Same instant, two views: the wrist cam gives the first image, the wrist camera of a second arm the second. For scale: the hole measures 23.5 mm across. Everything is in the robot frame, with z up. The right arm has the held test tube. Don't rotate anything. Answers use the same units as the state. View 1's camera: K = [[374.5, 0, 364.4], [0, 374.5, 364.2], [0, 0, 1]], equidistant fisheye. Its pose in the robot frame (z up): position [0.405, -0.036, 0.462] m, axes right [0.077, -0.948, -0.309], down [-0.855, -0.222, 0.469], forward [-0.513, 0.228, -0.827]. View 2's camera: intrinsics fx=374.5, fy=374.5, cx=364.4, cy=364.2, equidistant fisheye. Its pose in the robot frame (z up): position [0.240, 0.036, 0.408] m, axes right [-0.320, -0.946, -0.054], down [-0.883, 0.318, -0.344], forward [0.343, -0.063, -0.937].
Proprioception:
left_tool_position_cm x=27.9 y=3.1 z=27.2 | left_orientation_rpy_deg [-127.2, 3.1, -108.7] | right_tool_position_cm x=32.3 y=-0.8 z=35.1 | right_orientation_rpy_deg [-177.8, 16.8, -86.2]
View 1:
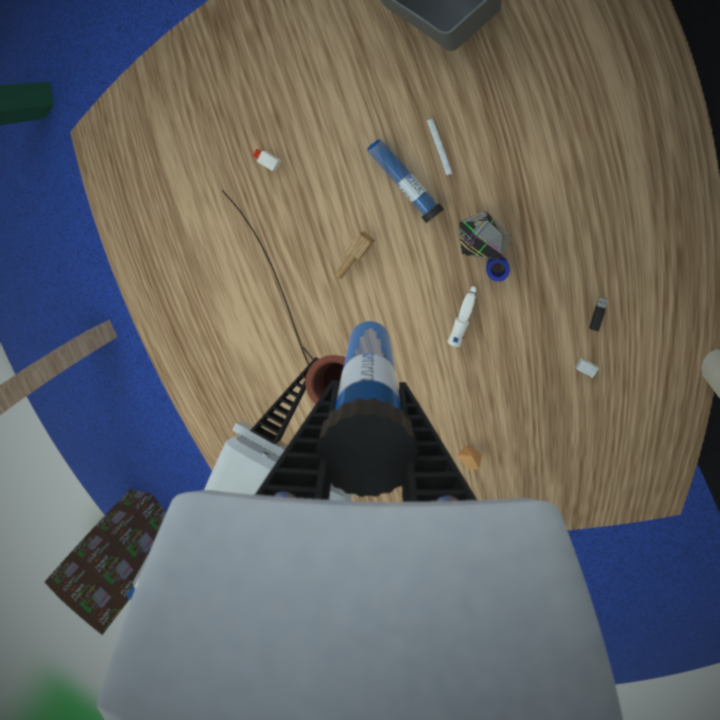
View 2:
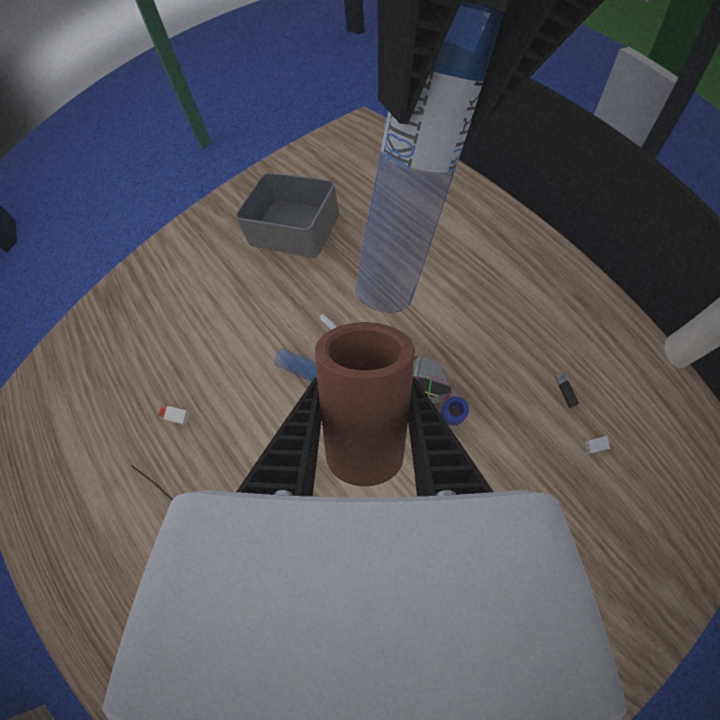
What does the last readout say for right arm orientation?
[-177.8, 16.8, -86.2]
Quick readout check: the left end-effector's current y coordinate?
3.1 cm
